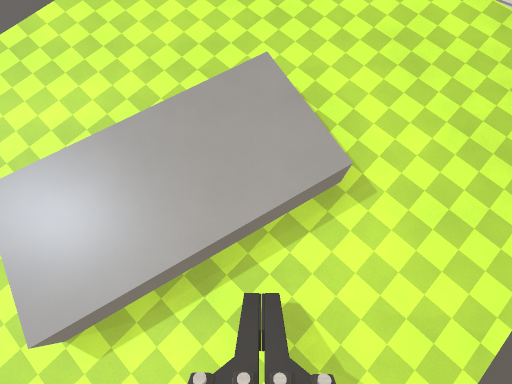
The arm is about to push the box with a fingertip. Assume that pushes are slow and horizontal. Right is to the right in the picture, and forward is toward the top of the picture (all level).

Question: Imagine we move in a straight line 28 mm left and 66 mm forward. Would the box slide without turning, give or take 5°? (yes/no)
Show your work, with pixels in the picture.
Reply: The push goes from (261, 303) to (211, 177).
In the picture, it goes mostly up.
The center of mass is at (174, 184).
The push's line passes right of the center of mass.
Pushing up, right of the center of mass, turns it counterclockwise.
Answer: no

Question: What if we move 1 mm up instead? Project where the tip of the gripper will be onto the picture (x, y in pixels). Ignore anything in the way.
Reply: (261, 303)
